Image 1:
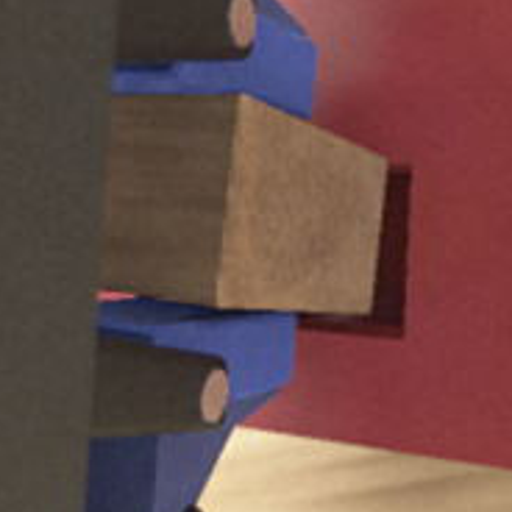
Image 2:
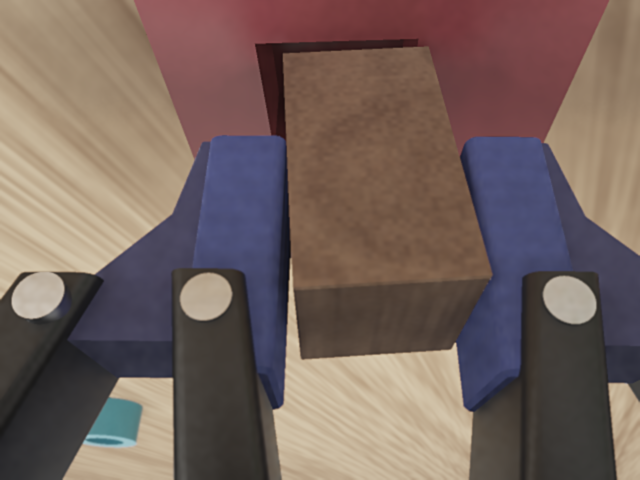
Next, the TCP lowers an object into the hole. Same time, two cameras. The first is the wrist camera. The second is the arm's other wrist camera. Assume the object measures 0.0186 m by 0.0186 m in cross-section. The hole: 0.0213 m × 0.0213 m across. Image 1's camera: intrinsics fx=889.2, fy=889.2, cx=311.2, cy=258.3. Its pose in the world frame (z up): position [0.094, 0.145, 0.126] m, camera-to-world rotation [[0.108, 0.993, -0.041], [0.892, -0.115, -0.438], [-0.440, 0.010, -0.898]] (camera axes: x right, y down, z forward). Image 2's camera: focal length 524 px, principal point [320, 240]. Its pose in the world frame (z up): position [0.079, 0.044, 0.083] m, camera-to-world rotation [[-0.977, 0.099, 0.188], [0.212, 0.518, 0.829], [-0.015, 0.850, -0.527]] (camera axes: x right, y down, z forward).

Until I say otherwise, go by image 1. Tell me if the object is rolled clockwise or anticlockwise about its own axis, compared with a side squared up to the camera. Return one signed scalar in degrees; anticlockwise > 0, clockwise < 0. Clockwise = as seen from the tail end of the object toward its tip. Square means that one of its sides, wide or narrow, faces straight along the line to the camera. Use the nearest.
7
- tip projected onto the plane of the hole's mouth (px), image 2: [352, 94]
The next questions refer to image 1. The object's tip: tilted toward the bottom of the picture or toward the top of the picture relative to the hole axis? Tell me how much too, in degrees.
5 degrees down
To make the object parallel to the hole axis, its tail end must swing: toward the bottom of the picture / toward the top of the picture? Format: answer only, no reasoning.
down
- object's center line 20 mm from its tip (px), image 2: [368, 219]
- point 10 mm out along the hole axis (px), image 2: [337, 154]
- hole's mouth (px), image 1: [328, 248]
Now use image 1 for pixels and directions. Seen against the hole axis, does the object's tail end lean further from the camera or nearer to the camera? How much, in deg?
1 degree further
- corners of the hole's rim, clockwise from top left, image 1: [258, 163], [412, 164], [404, 340], [251, 325]
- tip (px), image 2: [352, 104]
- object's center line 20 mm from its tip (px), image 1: [224, 211]
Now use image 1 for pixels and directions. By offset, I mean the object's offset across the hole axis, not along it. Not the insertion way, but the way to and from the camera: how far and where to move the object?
1.5 mm closer to the camera
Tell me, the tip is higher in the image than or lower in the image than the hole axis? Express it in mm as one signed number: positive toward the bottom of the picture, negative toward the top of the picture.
-2.2
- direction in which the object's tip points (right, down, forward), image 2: [-0.07, -0.84, 0.54]
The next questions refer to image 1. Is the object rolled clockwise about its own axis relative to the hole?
yes
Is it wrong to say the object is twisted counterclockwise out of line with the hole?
Yes
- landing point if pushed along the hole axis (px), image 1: [318, 230]
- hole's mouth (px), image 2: [337, 102]
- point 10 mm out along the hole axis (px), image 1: [291, 248]
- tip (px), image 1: [310, 230]
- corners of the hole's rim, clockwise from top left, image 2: [254, 43], [418, 38], [403, 149], [274, 152]
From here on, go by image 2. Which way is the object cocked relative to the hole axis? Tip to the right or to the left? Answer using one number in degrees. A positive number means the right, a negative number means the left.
-5
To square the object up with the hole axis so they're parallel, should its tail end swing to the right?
no
